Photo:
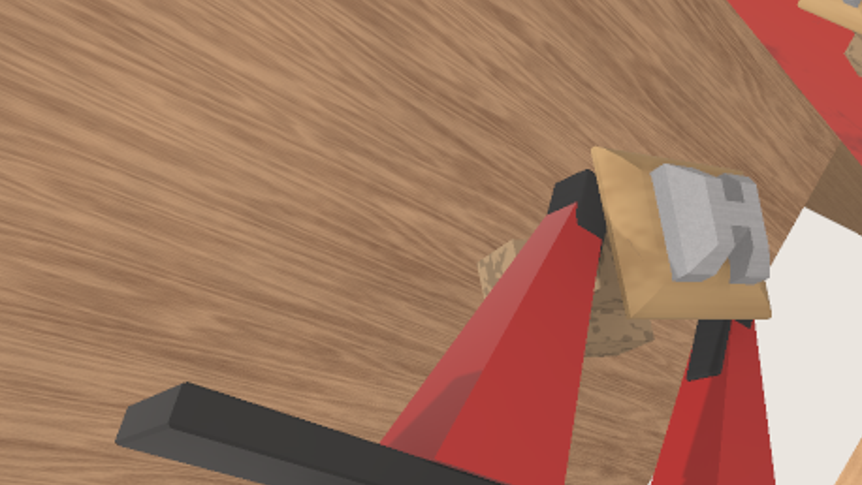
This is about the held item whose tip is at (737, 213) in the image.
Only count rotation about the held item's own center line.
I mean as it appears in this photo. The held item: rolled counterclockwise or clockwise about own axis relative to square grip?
counterclockwise
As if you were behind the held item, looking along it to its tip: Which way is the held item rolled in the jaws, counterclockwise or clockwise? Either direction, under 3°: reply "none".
clockwise
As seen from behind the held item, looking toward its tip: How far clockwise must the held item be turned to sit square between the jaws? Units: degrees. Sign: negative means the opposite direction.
-25
